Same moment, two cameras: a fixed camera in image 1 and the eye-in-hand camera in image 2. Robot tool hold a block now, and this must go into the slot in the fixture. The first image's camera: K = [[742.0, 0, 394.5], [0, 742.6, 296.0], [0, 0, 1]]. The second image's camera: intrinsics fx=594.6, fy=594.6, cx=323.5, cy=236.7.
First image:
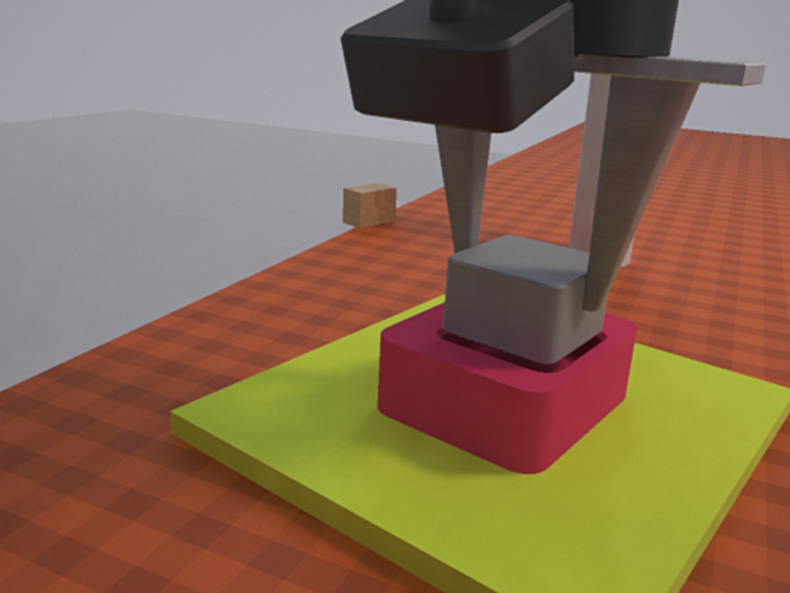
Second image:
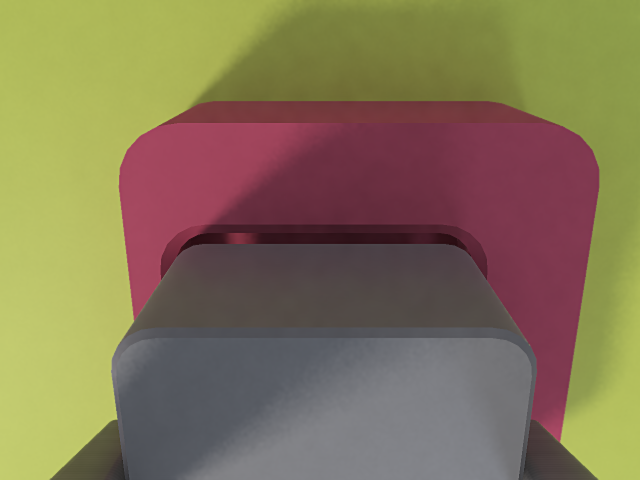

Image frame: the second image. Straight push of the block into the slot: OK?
Yes. It's lined up and straight, so guide it straight in.
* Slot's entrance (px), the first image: [522, 334]
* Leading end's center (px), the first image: [522, 329]
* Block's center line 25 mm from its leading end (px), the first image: [530, 267]
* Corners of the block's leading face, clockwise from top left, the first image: [439, 330], [501, 300], [603, 329], [548, 366]
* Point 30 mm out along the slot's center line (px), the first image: [531, 259]
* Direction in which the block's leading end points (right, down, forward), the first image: [-0.05, 0.94, 0.35]
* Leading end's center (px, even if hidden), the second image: [324, 377]
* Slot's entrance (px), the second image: [323, 371]
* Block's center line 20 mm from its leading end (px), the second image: [324, 458]
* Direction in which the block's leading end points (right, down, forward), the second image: [0.00, -0.32, 0.95]
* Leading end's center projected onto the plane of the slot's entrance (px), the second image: [324, 370]
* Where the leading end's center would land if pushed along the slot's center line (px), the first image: [522, 334]
